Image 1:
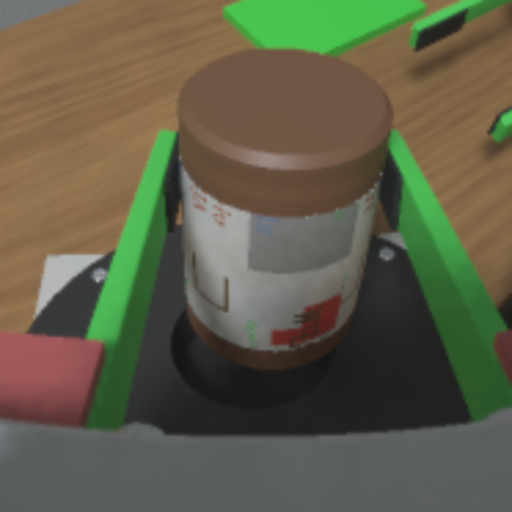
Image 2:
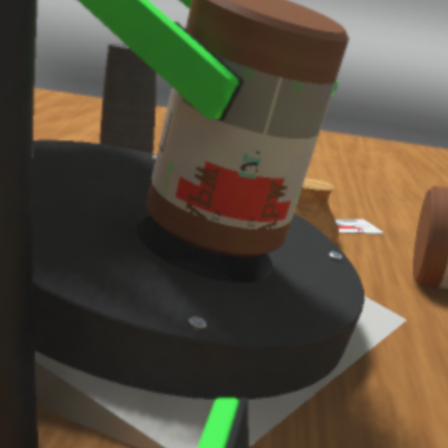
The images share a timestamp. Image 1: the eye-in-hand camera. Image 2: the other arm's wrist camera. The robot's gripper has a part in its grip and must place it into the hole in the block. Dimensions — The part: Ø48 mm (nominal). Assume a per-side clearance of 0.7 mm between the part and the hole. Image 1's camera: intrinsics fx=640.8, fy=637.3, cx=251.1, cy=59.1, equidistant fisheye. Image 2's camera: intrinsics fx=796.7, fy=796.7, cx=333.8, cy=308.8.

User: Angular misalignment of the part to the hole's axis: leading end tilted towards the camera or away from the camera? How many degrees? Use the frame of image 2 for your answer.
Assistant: away, 1°
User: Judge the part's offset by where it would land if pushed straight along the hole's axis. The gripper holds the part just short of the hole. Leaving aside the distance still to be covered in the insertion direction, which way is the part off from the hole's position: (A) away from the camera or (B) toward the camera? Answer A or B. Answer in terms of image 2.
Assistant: B
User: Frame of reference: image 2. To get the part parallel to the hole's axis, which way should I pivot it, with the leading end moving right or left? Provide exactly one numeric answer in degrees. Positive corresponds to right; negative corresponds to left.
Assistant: -3
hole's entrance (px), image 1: (253, 340)
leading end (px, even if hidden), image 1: (269, 306)
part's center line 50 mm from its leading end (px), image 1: (280, 176)
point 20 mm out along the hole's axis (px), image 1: (252, 298)
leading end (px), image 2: (216, 224)
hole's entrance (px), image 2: (206, 246)
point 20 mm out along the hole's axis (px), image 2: (223, 195)
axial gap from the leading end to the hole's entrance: 11.5 mm
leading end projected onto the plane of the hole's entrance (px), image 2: (206, 254)
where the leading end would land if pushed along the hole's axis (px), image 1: (269, 329)
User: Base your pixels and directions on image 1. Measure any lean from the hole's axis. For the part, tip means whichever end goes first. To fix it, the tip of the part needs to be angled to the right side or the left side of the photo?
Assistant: It needs to be angled to the right side.
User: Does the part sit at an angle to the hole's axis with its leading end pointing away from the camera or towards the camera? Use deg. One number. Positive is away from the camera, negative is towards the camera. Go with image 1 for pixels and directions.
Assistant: +2
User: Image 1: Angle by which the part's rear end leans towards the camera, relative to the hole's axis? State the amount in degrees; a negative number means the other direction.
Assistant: +2
